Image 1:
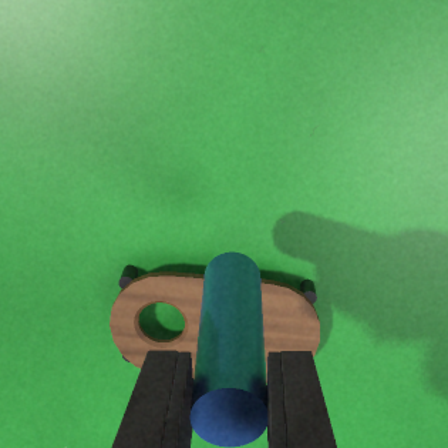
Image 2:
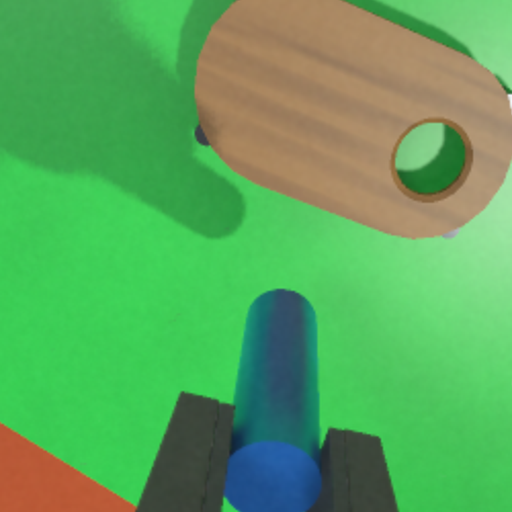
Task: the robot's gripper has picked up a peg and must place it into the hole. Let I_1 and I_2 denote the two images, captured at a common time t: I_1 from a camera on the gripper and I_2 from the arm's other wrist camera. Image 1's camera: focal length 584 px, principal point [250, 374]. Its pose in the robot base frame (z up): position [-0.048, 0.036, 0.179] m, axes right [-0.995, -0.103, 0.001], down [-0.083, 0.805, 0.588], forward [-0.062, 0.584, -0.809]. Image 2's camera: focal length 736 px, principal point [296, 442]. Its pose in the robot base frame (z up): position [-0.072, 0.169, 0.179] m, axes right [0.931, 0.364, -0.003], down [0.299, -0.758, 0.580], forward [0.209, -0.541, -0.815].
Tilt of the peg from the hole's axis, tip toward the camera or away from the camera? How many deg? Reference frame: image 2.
Away, 1 degree
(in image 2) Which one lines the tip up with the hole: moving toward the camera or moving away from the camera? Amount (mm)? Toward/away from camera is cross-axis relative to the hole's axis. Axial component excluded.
Toward, 16.4 mm
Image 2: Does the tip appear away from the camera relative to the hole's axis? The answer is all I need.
Yes
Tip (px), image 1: [232, 277]
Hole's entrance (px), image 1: [161, 325]
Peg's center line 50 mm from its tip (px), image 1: [229, 402]
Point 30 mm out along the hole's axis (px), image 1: [148, 378]
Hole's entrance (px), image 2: [431, 161]
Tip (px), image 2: [281, 322]
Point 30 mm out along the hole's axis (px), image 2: [455, 204]
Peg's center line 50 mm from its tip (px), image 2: [272, 463]
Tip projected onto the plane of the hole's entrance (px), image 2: [284, 266]
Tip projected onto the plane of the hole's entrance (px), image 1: [234, 232]
